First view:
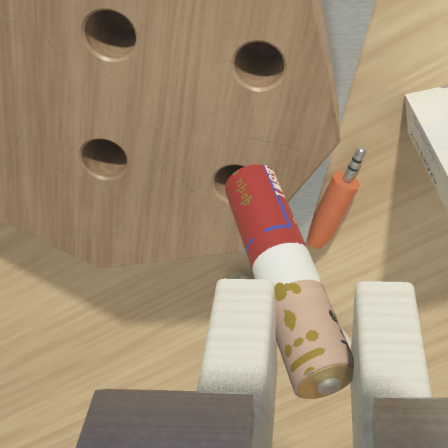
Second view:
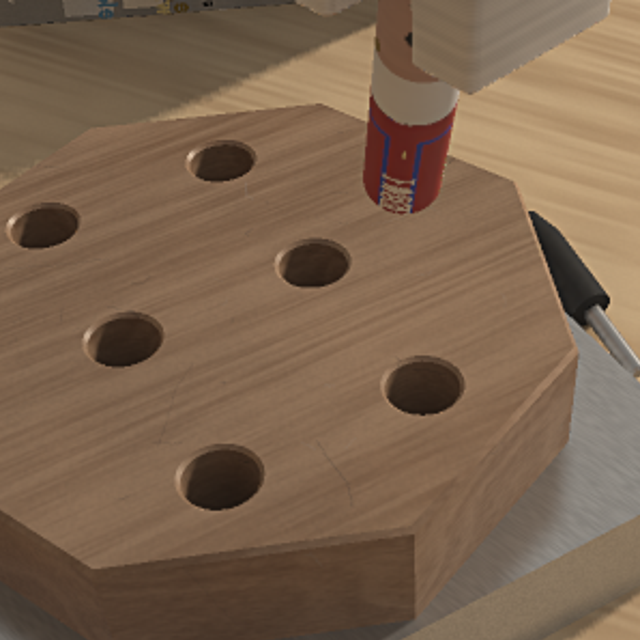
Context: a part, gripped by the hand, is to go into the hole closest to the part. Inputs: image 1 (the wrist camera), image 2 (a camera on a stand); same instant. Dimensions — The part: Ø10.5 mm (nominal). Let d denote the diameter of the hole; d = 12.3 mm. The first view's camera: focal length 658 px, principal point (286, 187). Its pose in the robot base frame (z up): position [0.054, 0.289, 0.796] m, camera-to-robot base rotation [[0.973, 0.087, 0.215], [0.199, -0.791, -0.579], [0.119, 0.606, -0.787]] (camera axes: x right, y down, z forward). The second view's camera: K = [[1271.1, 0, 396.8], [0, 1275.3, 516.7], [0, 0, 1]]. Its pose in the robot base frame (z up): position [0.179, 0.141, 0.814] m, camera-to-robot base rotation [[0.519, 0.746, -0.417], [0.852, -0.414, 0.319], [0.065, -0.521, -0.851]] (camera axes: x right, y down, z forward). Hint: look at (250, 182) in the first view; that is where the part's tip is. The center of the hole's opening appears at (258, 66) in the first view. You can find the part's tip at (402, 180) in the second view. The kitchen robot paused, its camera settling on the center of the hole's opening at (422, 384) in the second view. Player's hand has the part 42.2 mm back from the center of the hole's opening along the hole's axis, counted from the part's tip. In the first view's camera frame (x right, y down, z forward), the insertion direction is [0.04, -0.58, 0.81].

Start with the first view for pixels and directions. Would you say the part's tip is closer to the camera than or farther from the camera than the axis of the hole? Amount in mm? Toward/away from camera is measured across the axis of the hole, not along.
farther, 4.5 mm

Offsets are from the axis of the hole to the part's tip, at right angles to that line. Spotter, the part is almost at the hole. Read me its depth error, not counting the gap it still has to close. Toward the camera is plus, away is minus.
-4.5 mm

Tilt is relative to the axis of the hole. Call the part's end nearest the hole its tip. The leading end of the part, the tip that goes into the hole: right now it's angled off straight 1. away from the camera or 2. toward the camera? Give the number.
2

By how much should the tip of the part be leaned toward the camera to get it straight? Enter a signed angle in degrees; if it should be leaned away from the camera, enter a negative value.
-8°
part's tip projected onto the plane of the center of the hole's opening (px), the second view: (407, 404)
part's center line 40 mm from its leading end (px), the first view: (318, 359)

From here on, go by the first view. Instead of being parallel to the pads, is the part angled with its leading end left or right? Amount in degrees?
left, 20 deg
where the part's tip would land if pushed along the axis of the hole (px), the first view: (265, 84)
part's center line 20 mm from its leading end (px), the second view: (415, 88)

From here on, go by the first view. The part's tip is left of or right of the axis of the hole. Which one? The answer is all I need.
right
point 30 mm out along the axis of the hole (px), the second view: (421, 233)

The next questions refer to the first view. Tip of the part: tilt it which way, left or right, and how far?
22° to the right

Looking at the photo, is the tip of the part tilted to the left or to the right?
To the left.
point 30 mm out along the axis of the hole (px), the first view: (247, 129)

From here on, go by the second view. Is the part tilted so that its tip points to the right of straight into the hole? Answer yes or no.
no

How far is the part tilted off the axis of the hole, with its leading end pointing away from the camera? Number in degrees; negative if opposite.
+22
